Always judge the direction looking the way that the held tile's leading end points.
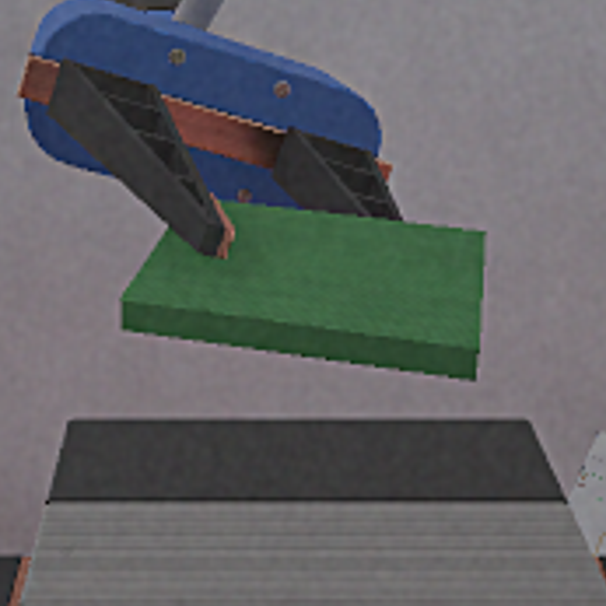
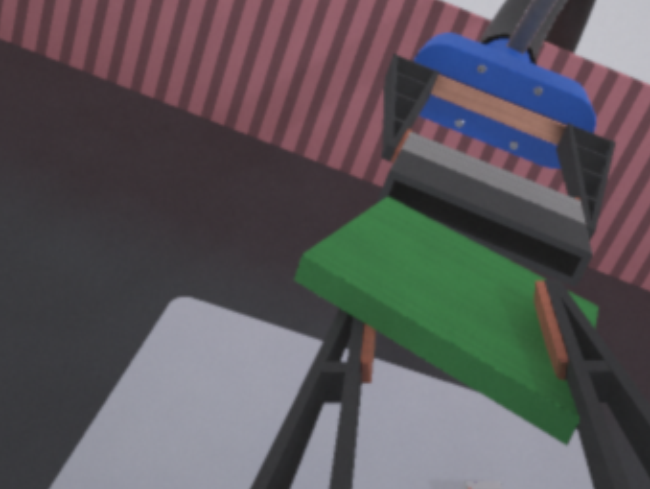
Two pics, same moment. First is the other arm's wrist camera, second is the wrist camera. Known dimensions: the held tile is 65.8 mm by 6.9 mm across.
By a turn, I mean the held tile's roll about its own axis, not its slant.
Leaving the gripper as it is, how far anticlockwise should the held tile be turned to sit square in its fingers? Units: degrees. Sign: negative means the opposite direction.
21
